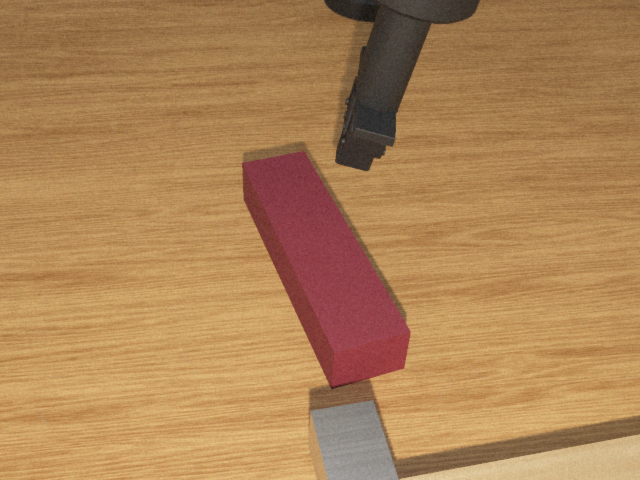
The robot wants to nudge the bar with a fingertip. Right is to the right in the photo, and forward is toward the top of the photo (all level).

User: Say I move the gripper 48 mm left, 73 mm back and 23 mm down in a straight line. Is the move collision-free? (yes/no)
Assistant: no
